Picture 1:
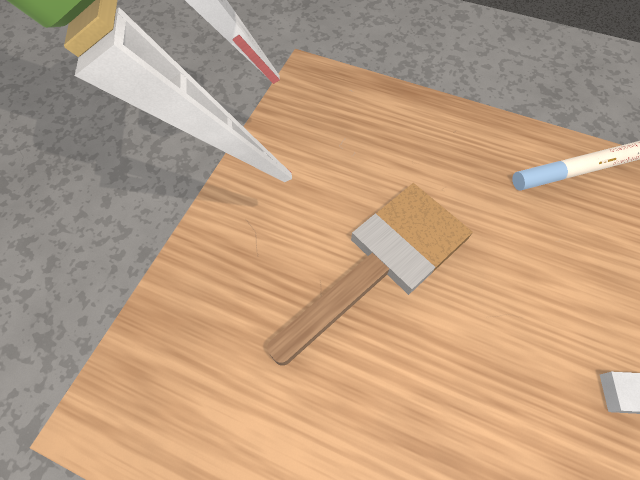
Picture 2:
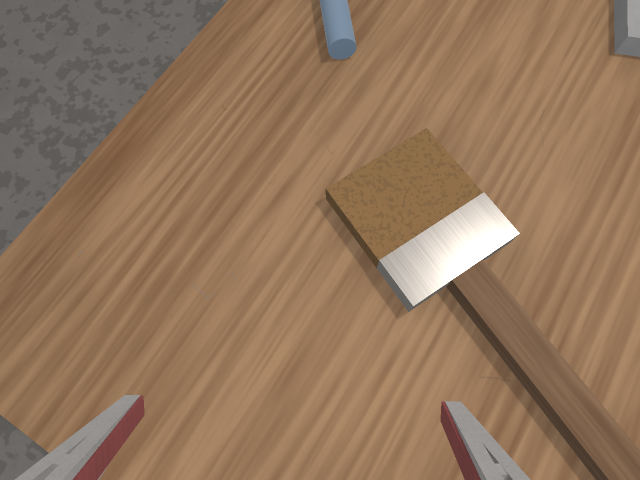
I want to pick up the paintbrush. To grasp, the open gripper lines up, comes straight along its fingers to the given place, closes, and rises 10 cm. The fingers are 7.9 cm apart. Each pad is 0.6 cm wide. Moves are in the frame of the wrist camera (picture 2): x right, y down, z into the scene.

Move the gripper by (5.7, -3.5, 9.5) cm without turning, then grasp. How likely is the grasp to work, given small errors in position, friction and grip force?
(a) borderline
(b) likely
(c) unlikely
a
